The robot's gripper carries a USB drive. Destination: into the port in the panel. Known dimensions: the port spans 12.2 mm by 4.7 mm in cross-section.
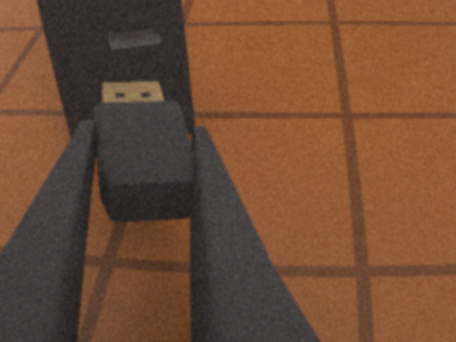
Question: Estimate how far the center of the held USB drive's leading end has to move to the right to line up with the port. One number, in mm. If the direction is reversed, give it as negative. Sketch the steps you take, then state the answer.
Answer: Tip at [130, 90], port at [134, 37]
Gap along the axis ≈ 20.0 mm
Pushed straight in, it lands at [129, 45]
Its miss has a component of 5.7 px to the left
Scale that way ≈ 4.14 px/mm
Offset = 5.7 / 4.14 = 1.4 mm
So: 1.4

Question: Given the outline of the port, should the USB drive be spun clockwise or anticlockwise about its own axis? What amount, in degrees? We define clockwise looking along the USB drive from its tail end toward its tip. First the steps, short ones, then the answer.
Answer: Across its tip, its midline runs from [102, 91] to [158, 90]
Matched to the port, that would run from [102, 95] to [158, 85]
So it's rolled about 10° clockwise
So: anticlockwise, 10°

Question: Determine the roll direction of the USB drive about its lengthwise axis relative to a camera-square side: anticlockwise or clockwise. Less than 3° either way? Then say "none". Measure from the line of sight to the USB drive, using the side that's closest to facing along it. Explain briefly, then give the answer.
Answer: Across its tip, its midline runs from [102, 91] to [158, 90]
Square to the camera, that would run from [102, 95] to [158, 85]
So it's rolled about 11° clockwise
So: clockwise

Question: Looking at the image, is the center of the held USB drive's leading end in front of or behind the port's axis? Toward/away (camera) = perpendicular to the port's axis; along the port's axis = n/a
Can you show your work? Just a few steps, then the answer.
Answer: Tip at [130, 90], port at [134, 37]
Gap along the axis ≈ 20.0 mm
Pushed straight in, it lands at [129, 45]
Its miss has a component of 7.4 px away from the viewer
Scale that way ≈ 3.63 px/mm
Offset = 7.4 / 3.63 = 2.0 mm
So: behind

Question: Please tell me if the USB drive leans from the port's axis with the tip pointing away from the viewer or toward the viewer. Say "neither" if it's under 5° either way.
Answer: neither

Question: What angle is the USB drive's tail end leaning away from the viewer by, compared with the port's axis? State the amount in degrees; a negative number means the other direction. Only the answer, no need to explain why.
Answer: -3

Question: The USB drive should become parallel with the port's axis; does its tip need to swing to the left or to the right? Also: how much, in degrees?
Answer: right, 5°

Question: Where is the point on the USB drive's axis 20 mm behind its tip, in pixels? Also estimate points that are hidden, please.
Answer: [140, 144]

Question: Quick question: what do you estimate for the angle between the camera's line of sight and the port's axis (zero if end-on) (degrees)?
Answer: 28°

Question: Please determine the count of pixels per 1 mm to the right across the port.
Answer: 4.2

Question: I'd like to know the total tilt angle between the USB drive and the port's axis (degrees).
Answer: 5°
